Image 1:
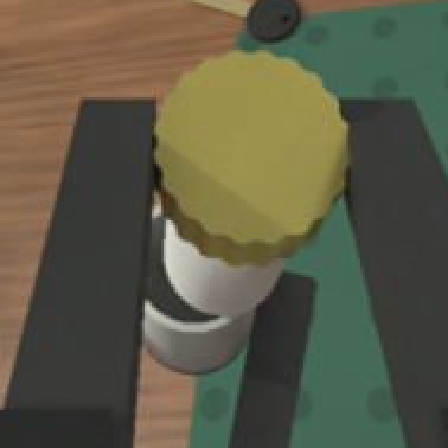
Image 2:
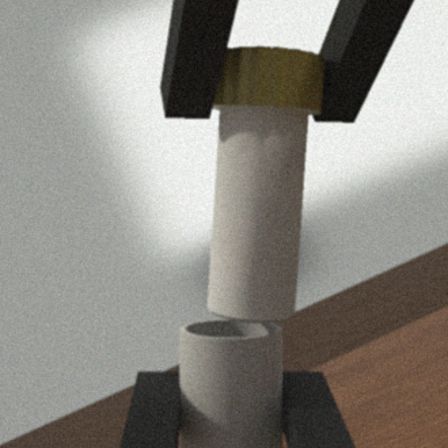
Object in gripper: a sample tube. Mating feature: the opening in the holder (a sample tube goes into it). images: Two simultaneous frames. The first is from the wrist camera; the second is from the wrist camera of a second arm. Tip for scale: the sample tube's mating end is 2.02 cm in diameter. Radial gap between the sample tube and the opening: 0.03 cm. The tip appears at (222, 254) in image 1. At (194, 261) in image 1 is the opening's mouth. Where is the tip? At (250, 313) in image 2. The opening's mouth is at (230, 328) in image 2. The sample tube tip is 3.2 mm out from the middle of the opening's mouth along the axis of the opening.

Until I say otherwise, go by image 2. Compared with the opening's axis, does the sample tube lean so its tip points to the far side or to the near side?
far side
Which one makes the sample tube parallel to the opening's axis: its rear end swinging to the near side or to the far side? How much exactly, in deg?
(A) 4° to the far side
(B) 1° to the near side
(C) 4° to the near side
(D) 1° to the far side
A
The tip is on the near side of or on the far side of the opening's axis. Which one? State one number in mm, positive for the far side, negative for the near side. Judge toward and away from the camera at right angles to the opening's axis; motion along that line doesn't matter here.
+1.5
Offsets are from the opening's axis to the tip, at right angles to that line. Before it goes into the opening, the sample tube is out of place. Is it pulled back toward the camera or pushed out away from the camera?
Pushed out
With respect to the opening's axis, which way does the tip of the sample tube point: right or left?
left
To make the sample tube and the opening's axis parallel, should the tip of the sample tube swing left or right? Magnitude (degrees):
right, 4°
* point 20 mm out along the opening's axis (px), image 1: (193, 219)
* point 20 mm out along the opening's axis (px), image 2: (229, 241)
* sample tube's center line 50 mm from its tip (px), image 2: (265, 95)
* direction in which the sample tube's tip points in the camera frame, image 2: [-0.06, 0.99, 0.09]
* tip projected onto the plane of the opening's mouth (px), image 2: (250, 327)
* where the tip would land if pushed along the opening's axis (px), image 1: (222, 260)
